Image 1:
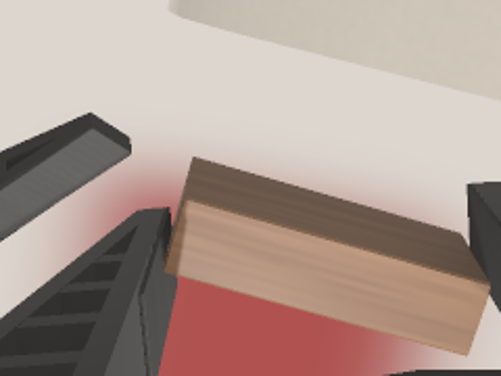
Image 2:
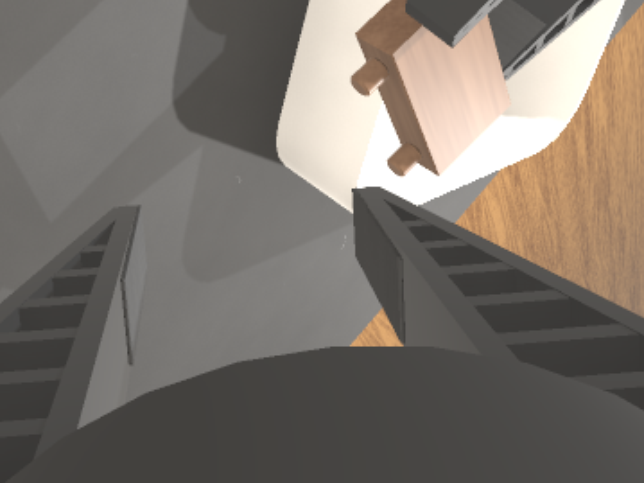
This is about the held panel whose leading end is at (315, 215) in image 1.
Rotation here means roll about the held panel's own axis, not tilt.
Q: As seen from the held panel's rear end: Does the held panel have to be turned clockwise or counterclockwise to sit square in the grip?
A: counterclockwise

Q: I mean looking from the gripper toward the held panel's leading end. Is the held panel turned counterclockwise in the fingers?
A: no

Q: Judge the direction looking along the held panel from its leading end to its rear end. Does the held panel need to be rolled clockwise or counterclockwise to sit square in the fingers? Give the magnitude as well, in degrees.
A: clockwise, 21.1°

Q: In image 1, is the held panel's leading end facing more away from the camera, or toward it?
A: away

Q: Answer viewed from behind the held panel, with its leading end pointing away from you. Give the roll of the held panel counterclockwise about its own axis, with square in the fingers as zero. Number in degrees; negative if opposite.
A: -21.1
